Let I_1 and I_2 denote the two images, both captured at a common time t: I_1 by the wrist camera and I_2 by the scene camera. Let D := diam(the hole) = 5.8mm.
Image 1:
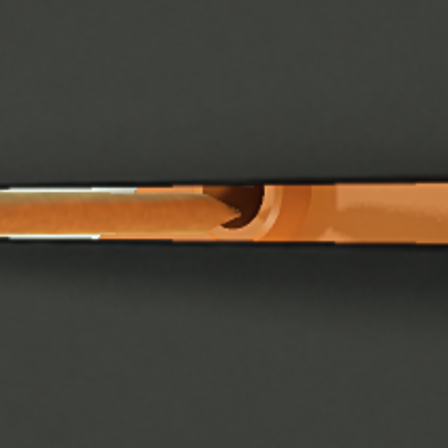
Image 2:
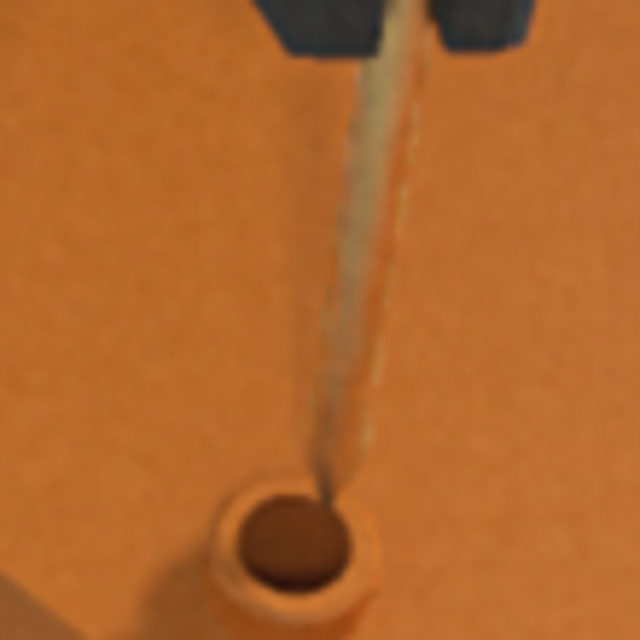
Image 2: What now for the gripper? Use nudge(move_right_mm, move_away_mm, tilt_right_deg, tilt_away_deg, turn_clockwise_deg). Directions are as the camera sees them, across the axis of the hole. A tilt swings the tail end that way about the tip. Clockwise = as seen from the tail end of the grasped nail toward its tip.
nudge(-1.3, -1.8, 1, -3, 0)
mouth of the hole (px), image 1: (233, 190)
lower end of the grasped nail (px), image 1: (238, 213)
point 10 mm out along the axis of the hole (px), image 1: (139, 189)
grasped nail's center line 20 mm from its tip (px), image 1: (50, 213)
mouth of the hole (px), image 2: (294, 544)
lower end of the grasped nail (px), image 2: (327, 505)
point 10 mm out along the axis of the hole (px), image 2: (311, 437)
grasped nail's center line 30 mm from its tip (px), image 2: (383, 123)
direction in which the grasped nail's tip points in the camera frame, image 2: [-0.10, 0.53, 0.84]
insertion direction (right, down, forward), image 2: [-0.10, 0.49, 0.87]
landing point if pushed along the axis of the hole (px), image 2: (325, 516)
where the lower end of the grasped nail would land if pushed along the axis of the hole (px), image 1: (248, 213)
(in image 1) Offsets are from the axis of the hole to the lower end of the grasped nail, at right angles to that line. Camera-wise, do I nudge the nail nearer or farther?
farther
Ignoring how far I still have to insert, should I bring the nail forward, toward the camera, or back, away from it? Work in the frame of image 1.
I should bring it back.
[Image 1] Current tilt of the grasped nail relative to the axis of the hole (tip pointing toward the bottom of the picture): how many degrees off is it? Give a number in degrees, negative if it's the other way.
-0.1
